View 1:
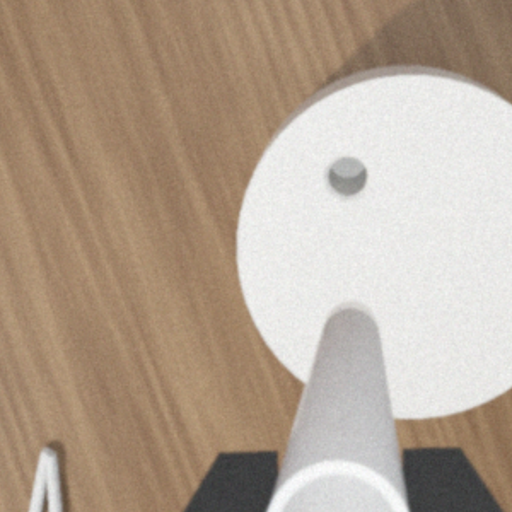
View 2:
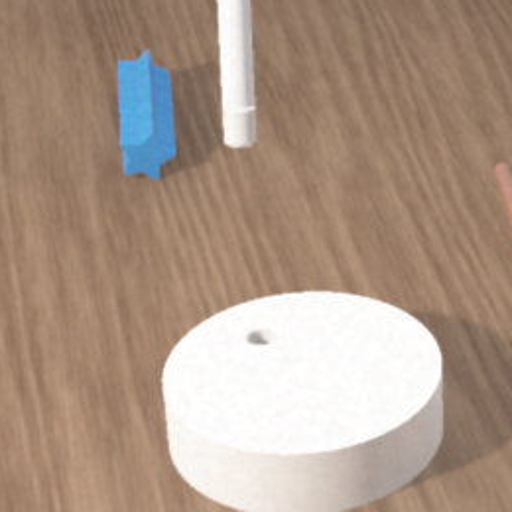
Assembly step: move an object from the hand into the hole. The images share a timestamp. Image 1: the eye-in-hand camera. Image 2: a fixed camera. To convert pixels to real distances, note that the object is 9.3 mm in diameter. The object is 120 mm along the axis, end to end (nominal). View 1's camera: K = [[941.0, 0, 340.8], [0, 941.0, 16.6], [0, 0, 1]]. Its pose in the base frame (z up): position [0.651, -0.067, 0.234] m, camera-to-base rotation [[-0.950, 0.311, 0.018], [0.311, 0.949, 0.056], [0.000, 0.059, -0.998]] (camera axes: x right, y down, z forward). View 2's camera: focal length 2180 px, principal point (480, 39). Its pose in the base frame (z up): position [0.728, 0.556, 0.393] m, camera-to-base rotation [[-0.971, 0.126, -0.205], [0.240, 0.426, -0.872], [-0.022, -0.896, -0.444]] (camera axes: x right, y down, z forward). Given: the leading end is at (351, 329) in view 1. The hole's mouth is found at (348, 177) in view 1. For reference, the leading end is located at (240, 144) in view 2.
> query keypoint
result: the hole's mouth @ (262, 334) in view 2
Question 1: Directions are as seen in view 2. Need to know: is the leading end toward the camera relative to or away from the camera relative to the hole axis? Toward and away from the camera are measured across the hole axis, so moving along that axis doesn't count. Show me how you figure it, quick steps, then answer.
View 2: leading end at (240, 144), hole at (262, 334)
View 1: leading end at (351, 329), hole at (348, 177)
Let g be the gap along the axis, d the offset away from view 2's camera, and s the offset to the right in view 2
s ≈ -1.9 mm
In view 2 it looks 56.0 mm out along the axis: 0.83 g + 0.55 d = 56.0
In view 1 it looks 24.8 mm out along the axis: 0.23 g - 0.96 d - 0.17 s = 24.8
Solving: g = 72.8 mm, d = -8.1 mm
Answer: toward
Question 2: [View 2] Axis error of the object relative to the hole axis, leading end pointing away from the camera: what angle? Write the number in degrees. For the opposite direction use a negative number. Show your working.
If it were straight, the object would be seen about 61° from end-on
It's seen about 76° from end-on
Its back end leans 76 - 61 = 15° away from the camera, so its leading end points toward the camera
Answer: -15
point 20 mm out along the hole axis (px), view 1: (348, 197)
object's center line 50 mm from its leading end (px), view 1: (347, 388)
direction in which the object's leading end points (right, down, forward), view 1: [0.02, 0.19, 0.98]
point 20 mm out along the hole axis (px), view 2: (257, 280)
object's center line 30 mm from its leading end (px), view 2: (236, 44)
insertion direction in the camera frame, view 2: [0.02, 0.90, 0.44]
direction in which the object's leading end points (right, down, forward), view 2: [0.02, 0.98, 0.21]
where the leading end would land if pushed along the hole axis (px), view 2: (257, 350)
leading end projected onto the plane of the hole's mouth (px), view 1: (348, 212)
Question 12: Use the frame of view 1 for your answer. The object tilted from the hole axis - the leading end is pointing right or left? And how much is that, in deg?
right, 1°
